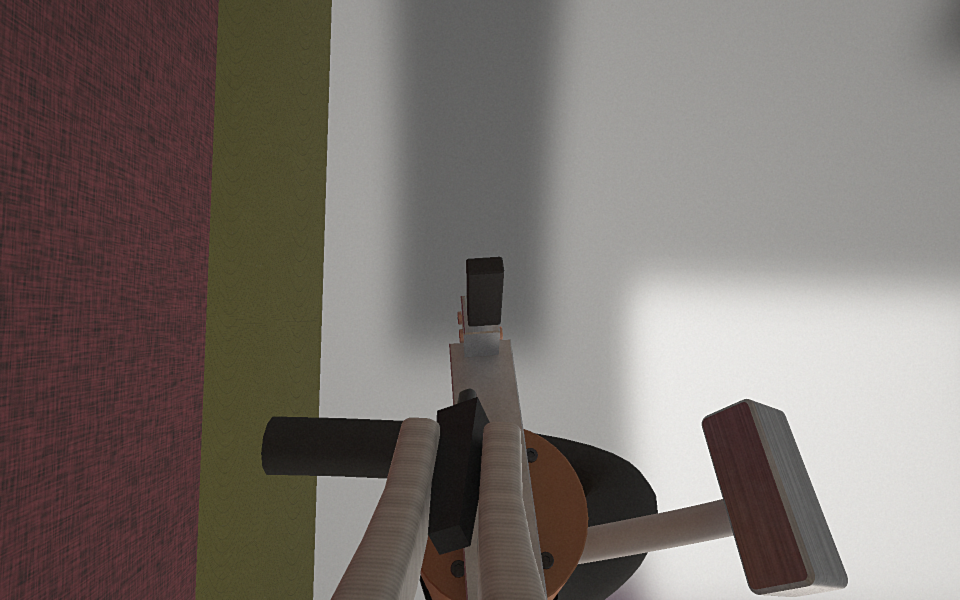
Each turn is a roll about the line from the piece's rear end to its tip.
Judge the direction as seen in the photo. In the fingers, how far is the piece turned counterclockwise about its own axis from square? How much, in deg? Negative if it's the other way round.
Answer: +24
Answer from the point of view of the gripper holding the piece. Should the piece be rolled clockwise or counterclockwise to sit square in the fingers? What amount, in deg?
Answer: 24° clockwise
